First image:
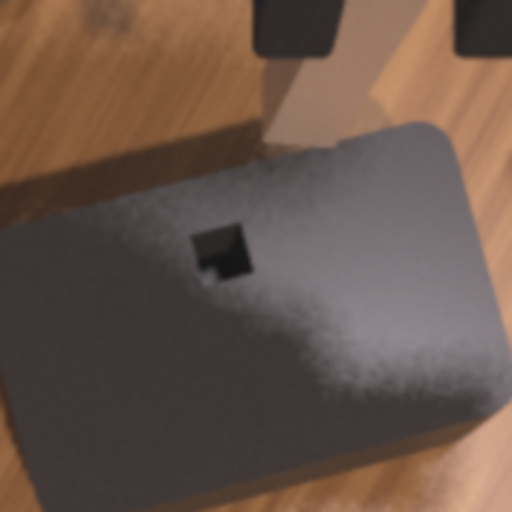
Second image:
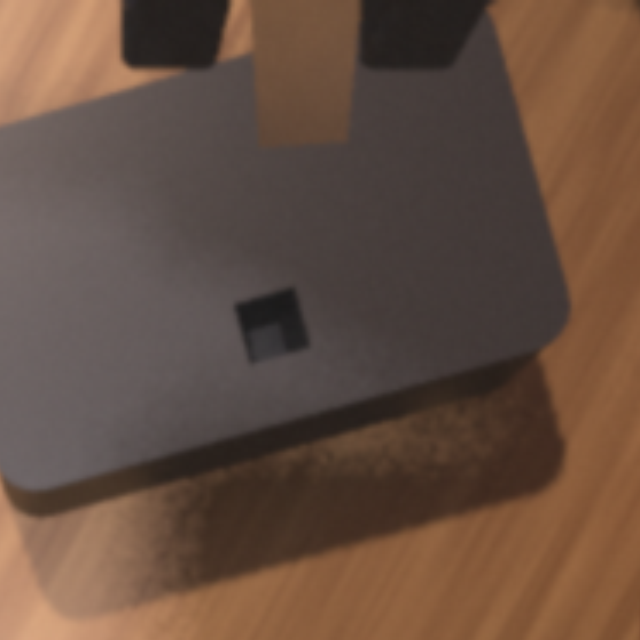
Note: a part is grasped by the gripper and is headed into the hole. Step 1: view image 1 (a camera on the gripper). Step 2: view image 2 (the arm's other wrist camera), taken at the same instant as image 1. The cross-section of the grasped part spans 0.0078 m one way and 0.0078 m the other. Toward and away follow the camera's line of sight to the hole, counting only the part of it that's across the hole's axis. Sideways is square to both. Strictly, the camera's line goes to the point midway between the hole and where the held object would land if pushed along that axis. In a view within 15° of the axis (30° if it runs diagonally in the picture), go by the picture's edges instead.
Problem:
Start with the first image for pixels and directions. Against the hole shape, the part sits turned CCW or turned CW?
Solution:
CW
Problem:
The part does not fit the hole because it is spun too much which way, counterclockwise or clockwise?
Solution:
clockwise
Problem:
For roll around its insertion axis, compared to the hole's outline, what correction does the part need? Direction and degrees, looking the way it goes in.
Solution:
Counterclockwise 15°
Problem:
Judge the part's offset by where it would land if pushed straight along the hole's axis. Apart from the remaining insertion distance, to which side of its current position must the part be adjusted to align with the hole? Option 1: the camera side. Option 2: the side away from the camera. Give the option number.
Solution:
2
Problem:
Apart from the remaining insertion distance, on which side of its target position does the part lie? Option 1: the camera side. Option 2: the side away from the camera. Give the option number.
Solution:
1
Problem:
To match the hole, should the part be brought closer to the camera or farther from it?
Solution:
Farther
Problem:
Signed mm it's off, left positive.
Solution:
-5.0 mm
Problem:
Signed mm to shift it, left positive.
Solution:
5.0 mm
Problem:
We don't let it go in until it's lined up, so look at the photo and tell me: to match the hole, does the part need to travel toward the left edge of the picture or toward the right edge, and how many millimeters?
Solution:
Toward the left edge, 5.0 mm
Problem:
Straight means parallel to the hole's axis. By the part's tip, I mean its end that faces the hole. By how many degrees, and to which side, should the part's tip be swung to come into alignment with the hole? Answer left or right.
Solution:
8 degrees, right
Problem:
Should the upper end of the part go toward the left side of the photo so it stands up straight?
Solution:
Yes
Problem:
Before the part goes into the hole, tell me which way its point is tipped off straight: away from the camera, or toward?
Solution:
Toward
